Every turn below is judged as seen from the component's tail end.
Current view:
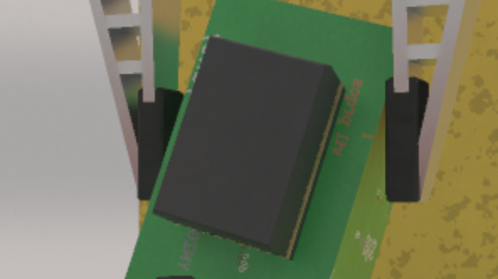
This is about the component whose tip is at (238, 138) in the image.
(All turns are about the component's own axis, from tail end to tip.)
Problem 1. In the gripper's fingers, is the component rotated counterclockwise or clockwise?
Counterclockwise
